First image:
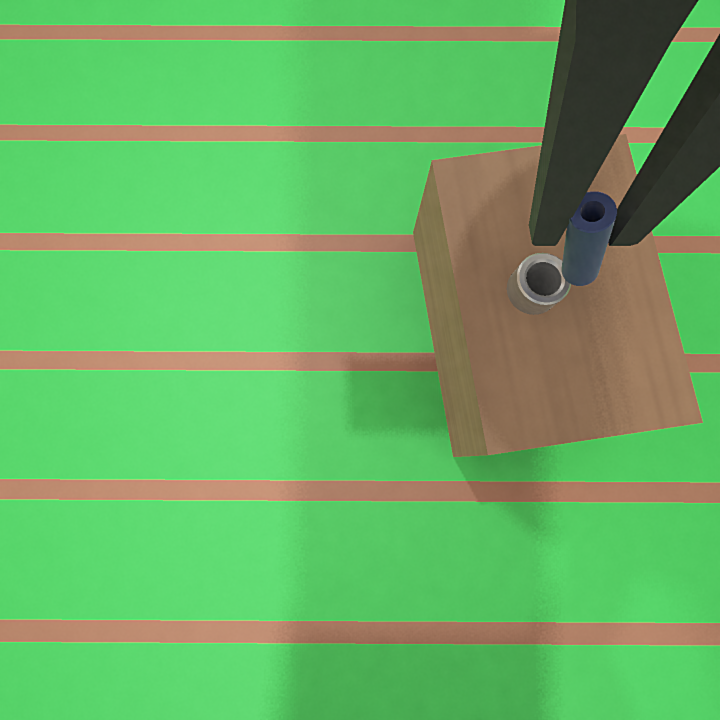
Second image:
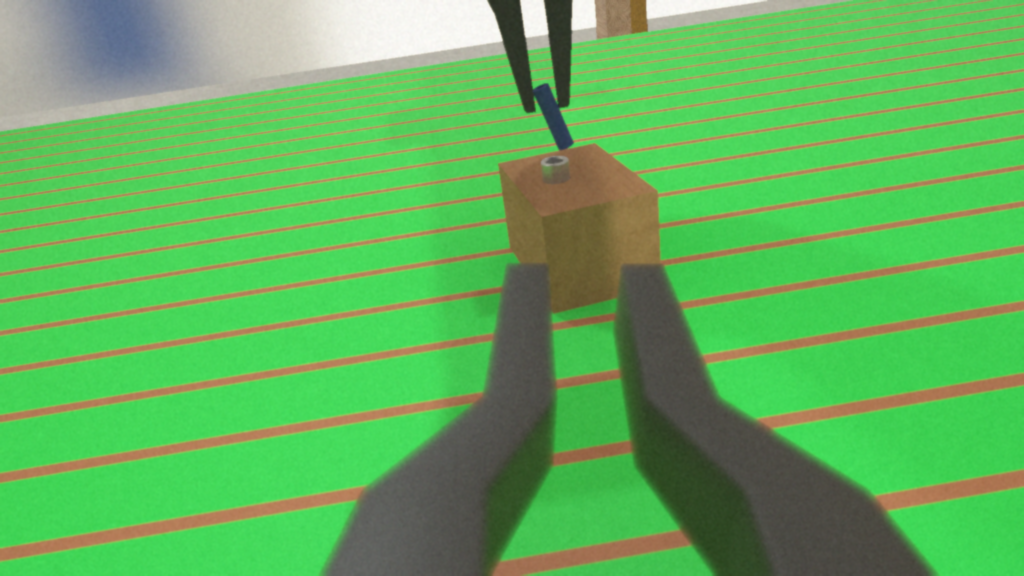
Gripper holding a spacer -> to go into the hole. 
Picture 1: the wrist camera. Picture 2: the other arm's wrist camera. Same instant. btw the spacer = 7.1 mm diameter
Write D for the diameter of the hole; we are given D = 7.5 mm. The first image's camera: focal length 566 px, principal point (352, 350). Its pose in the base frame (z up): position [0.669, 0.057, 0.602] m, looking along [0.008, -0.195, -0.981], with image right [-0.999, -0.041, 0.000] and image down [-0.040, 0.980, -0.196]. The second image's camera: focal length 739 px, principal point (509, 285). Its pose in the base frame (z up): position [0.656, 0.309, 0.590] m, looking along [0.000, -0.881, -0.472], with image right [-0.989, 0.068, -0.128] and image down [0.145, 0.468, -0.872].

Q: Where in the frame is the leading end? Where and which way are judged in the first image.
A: (580, 269)
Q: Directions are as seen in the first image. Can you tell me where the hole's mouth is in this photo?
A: (544, 277)
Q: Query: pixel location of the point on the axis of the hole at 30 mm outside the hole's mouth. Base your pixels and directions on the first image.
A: (607, 217)
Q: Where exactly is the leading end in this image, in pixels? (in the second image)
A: (566, 146)
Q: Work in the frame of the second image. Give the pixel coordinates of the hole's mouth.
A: (554, 160)
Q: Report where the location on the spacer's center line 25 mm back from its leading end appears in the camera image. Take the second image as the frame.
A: (541, 90)
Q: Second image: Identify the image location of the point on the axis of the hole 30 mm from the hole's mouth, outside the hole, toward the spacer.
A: (546, 87)
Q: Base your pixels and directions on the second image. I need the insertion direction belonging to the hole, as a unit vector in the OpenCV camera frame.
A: [0.13, 0.87, 0.47]
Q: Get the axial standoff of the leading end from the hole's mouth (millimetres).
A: 5 mm
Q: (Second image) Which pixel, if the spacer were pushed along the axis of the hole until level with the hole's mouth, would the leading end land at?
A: (567, 158)
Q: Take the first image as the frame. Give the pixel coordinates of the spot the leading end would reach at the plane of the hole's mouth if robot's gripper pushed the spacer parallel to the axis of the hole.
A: (570, 277)
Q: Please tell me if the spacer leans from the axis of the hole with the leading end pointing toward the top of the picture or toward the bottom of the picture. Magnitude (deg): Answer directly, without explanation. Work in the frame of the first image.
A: Down, 1°
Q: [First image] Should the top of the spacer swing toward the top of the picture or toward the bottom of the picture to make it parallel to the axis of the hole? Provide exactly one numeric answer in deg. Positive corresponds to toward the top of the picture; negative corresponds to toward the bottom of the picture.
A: -1
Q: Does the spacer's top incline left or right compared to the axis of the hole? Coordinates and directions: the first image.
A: Left
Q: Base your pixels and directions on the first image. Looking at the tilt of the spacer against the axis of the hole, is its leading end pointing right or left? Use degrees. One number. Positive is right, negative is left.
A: +17
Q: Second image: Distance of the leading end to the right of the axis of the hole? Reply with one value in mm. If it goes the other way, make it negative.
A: +5
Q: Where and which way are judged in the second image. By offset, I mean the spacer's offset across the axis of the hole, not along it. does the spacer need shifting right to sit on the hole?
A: no
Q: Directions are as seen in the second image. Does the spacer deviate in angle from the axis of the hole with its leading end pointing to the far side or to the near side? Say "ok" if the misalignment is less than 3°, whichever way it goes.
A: ok
